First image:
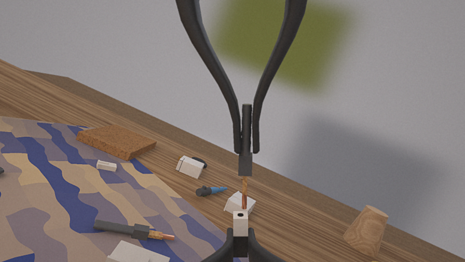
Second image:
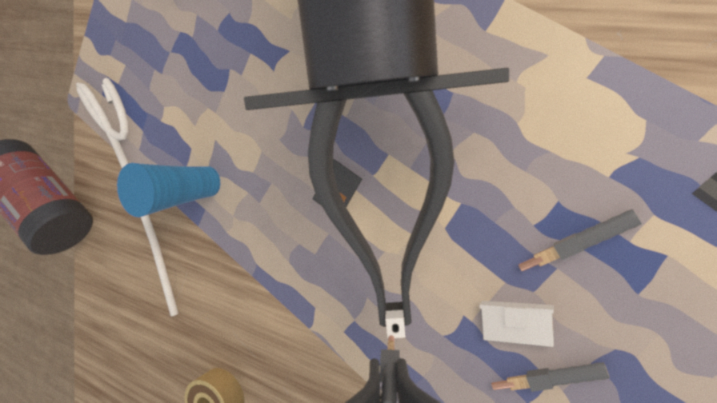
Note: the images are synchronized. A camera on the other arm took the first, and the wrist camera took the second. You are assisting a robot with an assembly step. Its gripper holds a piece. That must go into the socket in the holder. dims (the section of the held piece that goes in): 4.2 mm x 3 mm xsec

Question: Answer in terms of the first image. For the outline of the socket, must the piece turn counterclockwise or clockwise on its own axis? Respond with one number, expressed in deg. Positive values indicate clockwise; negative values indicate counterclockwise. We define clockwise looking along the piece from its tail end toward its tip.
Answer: -4
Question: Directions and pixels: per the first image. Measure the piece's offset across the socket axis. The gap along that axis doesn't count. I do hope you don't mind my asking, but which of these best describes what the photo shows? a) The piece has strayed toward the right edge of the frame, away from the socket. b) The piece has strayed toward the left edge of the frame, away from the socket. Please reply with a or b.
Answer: a
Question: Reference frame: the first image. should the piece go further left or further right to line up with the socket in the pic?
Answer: further left
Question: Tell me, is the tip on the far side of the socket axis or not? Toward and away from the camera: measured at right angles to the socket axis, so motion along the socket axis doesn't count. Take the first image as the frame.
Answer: Yes
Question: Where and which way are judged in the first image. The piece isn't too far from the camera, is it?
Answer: Yes, it is.
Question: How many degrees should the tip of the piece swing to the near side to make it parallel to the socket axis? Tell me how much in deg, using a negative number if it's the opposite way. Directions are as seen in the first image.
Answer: 1
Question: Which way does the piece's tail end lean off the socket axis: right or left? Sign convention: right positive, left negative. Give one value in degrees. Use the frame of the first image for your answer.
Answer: 1
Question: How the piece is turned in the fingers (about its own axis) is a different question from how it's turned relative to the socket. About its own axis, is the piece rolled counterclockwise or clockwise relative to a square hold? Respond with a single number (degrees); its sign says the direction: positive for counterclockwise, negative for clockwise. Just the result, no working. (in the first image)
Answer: 0
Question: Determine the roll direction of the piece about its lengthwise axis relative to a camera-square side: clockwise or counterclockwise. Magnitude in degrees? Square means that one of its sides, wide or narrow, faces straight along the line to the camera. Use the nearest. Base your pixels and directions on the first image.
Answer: Unclear from this view: somewhere between 43 degrees clockwise and 23 degrees counterclockwise. I'd look again from closer, or from another side.
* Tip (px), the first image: [244, 207]
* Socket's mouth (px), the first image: [240, 214]
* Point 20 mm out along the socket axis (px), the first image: [240, 181]
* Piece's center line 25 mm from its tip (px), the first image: [245, 167]
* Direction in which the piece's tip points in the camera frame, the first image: [-0.02, 0.98, 0.19]
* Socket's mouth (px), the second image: [395, 328]
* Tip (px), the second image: [391, 339]
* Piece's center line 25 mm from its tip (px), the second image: [390, 363]
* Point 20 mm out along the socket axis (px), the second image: [396, 346]
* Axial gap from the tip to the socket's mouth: 0.0023 m
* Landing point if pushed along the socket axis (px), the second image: [391, 337]
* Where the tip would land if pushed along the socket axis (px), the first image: [244, 211]
